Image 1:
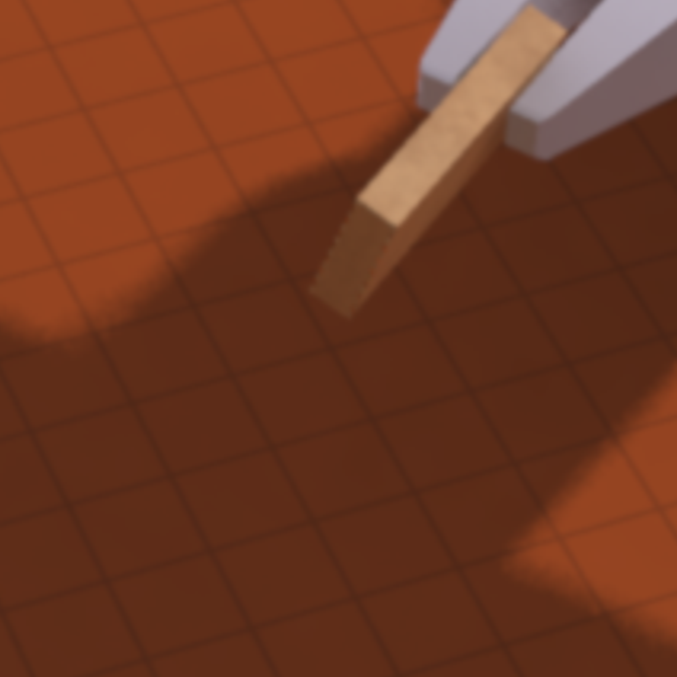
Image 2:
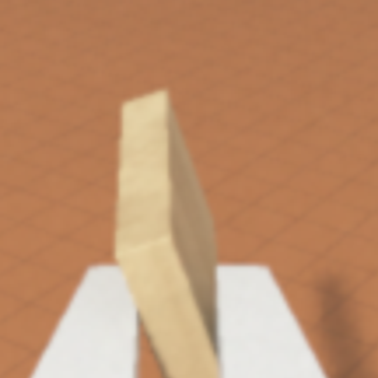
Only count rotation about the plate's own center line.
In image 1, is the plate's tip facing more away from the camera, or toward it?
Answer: Toward
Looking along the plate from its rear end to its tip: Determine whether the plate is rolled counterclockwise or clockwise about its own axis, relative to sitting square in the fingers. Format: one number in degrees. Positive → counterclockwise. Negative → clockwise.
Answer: 19
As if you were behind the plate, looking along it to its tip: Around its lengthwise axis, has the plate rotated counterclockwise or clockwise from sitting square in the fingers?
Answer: Counterclockwise
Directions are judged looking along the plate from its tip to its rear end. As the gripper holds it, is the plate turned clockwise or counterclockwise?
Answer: Clockwise
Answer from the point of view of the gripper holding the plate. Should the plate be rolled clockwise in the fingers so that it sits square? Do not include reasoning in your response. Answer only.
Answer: Yes
